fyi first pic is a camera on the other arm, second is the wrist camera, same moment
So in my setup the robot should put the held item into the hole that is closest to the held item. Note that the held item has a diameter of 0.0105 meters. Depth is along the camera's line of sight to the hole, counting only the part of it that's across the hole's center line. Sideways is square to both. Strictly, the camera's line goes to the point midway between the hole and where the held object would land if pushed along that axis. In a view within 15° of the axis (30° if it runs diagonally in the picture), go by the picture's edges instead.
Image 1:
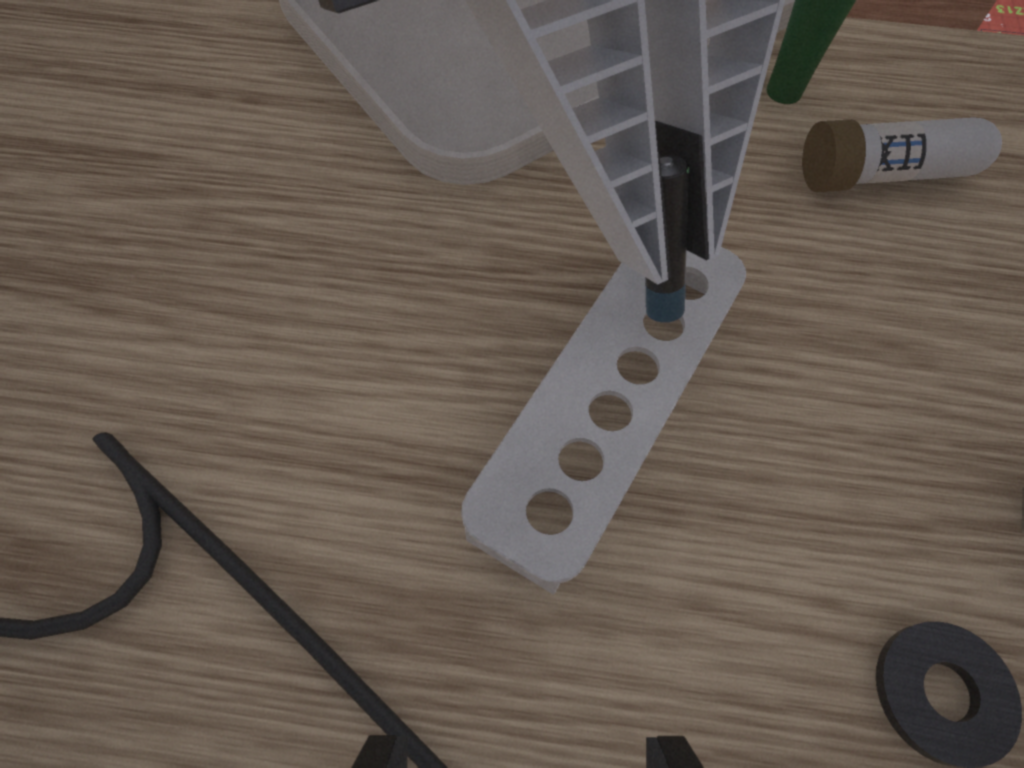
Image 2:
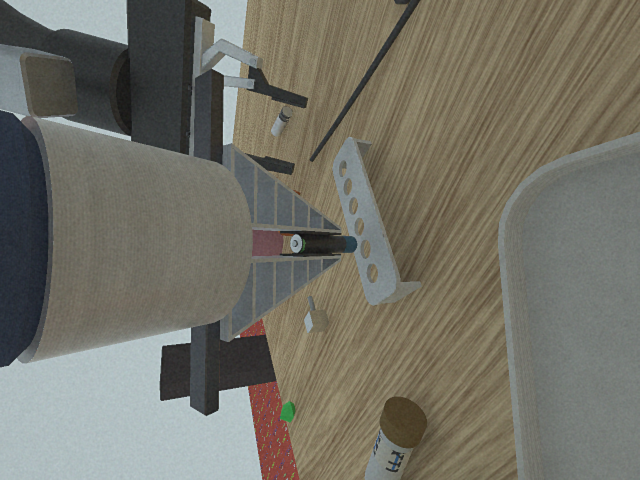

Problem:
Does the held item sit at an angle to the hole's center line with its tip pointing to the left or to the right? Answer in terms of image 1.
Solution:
Right
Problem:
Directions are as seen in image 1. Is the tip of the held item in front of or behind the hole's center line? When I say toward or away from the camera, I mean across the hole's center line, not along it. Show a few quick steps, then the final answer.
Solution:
Image 1: tip at (665, 311), hole at (664, 322)
Image 2: tip at (351, 244), hole at (365, 249)
Let g be the gap along the axis, d the offset away from image 1's camera, and s the offset to the right in image 1
s ≈ -0.9 mm
In image 1 it looks 3.1 mm out along the axis: 0.56 g + 0.83 d = 3.1
In image 2 it looks 8.7 mm out along the axis: 0.85 g - 0.32 d + 0.43 s = 8.7
Solving: g = 9.6 mm, d = -2.8 mm
=> In front
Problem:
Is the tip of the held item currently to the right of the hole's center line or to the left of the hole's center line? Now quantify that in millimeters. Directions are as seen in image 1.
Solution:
0.9 mm left
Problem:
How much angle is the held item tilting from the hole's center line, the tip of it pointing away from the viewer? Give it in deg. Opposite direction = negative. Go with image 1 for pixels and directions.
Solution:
-12
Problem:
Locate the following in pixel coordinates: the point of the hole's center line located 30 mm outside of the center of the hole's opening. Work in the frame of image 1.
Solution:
(689, 259)
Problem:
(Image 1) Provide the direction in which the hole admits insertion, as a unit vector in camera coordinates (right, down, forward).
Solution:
[-0.02, 0.45, 0.89]
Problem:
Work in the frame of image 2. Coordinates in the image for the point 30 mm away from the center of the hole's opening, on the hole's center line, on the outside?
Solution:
(321, 248)
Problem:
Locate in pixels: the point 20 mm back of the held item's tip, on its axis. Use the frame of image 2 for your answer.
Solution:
(328, 244)
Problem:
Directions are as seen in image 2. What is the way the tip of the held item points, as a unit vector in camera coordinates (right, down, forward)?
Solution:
[0.71, 0.01, 0.70]
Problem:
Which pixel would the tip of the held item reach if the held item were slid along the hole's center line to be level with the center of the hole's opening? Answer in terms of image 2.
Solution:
(364, 244)
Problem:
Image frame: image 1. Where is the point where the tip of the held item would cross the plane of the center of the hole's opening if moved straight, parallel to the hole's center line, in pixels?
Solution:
(658, 329)
